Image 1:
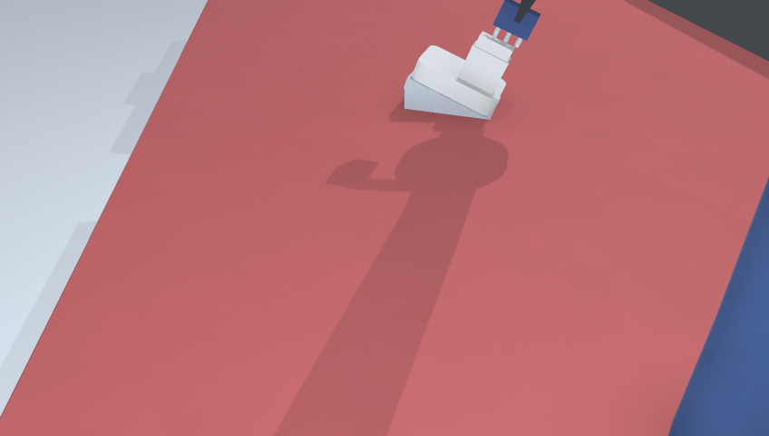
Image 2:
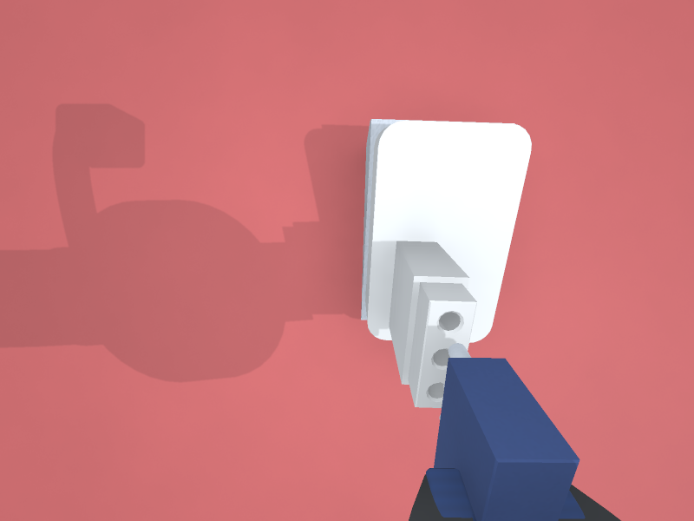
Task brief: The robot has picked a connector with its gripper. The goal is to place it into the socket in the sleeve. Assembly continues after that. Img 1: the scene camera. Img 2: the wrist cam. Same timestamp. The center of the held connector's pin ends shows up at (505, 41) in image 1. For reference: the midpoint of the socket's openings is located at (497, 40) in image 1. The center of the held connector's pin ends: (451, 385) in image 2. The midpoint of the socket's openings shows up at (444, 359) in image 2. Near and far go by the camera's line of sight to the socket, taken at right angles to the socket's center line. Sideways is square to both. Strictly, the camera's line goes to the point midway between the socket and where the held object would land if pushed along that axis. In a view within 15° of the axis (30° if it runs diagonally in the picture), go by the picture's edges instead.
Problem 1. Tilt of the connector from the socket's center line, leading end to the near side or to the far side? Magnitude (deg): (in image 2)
0.0 degrees
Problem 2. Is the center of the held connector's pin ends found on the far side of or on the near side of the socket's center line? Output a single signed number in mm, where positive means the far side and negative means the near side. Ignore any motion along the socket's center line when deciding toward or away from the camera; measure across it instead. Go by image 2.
+7
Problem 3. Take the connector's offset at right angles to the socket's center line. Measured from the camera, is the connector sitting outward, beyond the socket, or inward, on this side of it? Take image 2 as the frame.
Outward
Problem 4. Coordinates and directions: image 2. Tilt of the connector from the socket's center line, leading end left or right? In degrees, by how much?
0.0 degrees
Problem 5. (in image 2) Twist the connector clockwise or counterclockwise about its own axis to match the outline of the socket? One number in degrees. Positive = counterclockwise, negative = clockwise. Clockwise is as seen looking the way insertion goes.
-1.9
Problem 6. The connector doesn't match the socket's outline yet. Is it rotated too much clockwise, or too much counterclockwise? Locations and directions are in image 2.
It's rotated too much counterclockwise.
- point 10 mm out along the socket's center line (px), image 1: (502, 31)
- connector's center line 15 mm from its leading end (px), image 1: (512, 27)
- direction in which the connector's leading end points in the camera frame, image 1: [-0.32, 0.69, 0.65]
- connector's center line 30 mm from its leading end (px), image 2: (499, 497)
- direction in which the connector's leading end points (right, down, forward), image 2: [0.01, -0.34, 0.94]
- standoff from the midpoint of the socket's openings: 2 mm
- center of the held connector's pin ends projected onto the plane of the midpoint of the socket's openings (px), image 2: (449, 379)
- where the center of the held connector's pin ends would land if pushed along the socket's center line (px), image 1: (504, 43)
